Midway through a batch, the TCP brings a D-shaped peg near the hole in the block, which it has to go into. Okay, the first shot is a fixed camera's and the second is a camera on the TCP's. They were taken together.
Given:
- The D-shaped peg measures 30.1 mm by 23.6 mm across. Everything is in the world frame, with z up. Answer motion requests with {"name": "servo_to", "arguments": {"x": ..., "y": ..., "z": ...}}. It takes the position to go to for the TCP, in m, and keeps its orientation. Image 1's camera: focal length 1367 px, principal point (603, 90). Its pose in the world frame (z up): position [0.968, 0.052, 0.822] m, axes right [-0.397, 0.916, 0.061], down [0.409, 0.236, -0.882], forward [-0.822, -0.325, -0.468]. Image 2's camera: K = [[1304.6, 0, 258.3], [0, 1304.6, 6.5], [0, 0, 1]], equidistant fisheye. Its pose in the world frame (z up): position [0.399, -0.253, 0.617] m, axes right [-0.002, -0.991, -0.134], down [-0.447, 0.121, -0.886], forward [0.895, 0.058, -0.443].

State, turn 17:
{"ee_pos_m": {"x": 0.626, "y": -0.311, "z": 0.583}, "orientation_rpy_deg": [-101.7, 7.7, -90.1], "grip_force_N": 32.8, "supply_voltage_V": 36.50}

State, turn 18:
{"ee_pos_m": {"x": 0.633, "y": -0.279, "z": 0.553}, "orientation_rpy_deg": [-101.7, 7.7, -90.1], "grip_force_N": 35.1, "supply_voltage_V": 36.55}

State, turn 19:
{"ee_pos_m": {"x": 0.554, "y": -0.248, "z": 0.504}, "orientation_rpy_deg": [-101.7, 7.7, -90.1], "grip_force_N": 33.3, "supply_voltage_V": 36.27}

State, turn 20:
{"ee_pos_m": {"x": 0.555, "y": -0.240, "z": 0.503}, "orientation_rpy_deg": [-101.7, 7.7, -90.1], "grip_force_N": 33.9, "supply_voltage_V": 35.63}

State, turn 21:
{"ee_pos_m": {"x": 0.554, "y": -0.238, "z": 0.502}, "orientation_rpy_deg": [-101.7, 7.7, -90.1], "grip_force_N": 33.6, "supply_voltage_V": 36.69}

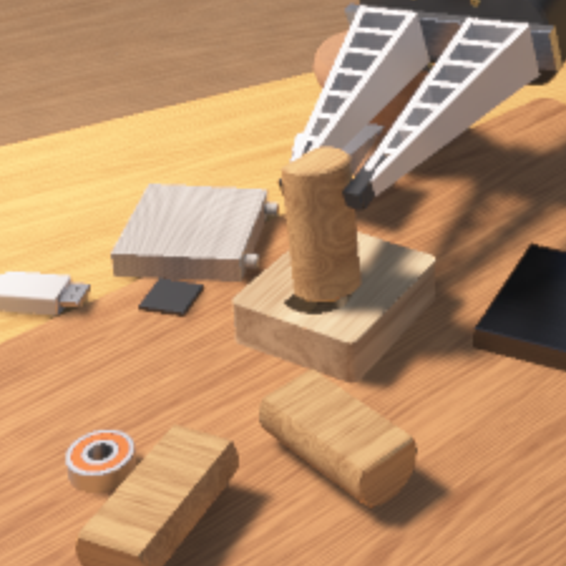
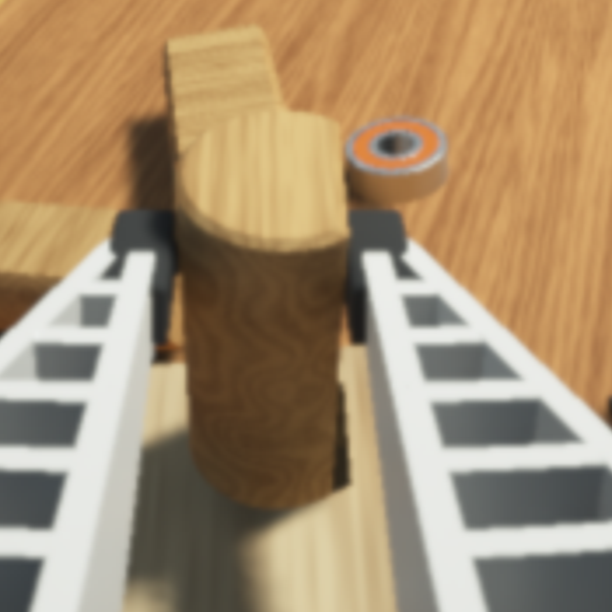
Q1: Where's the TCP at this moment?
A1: {"x": 0.554, "y": -0.238, "z": 0.502}

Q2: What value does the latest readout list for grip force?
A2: 33.6 N
